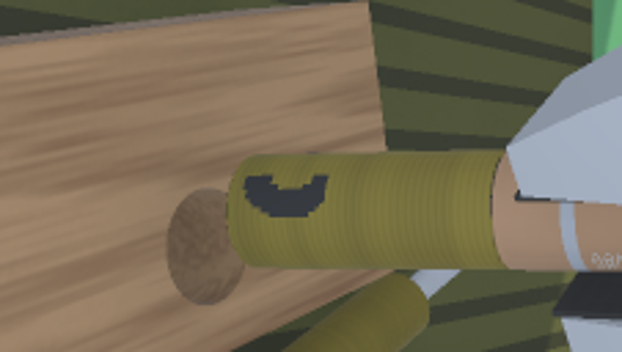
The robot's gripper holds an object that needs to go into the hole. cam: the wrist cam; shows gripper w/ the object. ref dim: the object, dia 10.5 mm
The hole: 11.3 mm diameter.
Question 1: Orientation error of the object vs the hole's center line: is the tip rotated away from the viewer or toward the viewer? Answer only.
toward

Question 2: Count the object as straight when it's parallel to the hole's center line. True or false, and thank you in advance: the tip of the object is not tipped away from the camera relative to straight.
True

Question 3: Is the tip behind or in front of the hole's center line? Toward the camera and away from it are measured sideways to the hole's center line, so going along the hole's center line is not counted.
in front

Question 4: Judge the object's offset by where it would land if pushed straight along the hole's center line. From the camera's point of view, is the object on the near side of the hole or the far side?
The near side.
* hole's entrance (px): (208, 246)
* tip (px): (255, 211)
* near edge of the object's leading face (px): (223, 210)
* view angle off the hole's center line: 49 degrees
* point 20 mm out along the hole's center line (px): (387, 250)
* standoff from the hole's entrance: 7.1 mm
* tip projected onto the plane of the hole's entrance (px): (193, 211)
